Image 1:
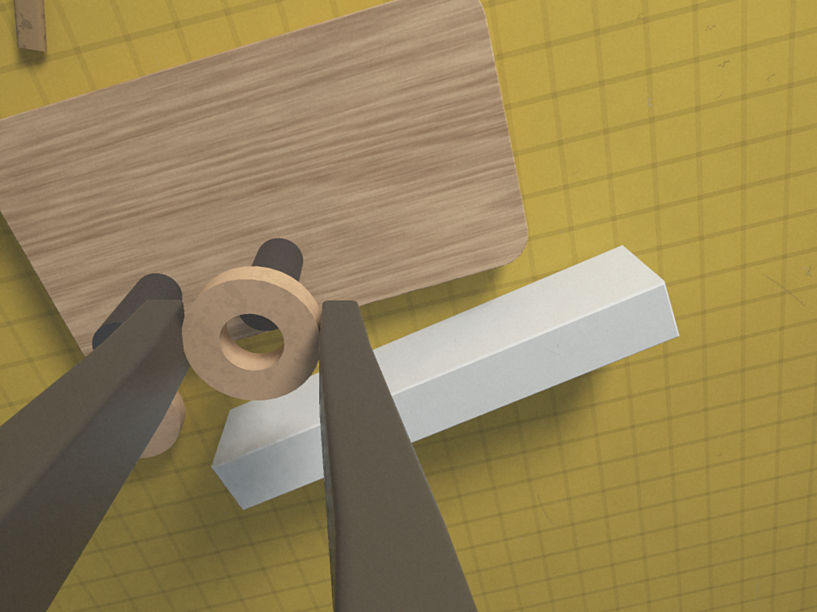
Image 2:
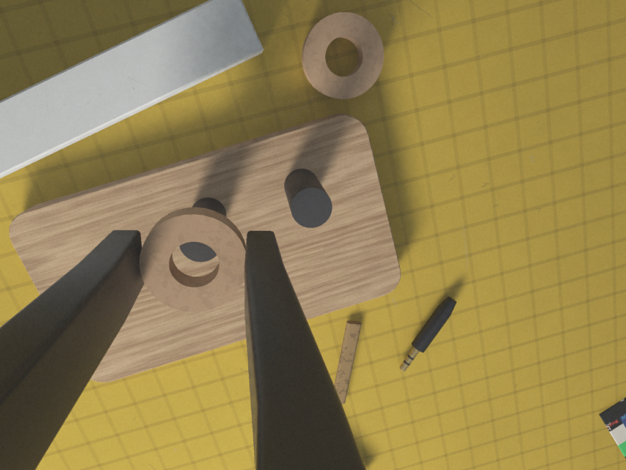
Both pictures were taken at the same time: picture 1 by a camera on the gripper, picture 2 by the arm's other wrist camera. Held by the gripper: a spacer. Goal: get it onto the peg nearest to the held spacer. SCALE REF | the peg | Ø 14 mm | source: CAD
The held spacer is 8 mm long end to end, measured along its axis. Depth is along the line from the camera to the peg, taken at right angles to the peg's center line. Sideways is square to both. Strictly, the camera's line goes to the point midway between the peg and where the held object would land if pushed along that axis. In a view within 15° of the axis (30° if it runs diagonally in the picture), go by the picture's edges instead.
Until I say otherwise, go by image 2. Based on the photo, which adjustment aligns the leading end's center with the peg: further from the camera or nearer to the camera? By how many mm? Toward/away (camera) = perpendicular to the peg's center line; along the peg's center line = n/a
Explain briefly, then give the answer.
Image 2: leading end at [196, 255], peg at [200, 242]
Image 1: leading end at [258, 326], peg at [264, 306]
Let g be the gap along the axis, d the offset away from image 2's camera, and s the offset to the right in image 2
s ≈ 0.0 mm
In image 2 it looks 4.1 mm out along the axis: 0.35 g + 0.94 d = 4.1
In image 1 it looks 5.0 mm out along the axis: 0.44 g - 0.9 d + 0.02 s = 5.0
Solving: g = 11.5 mm, d = 0.1 mm
Answer: 0.1 mm nearer
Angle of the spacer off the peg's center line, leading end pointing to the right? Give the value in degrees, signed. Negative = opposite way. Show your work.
Leading end at [196, 255]
10 mm back along its center line: [193, 267]
If it were straight, that would be at [192, 267]
The difference has a component of 1.0 px to the right
At about 3.53 px/mm, that's 1.0 / 3.53 = 0.3 mm
Its rear end leans asin(0.3 / 10) = 2° that way, so its leading end points to the left
Answer: -2
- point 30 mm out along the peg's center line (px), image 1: [245, 366]
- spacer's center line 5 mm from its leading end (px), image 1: [254, 336]
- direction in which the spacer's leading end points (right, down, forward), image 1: [-0.04, -0.42, 0.91]
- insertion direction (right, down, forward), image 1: [-0.07, -0.42, 0.91]
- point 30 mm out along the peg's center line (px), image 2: [189, 279]
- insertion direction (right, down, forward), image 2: [-0.12, -0.32, 0.94]
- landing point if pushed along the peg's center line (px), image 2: [200, 242]
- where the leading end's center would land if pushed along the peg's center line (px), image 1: [264, 306]
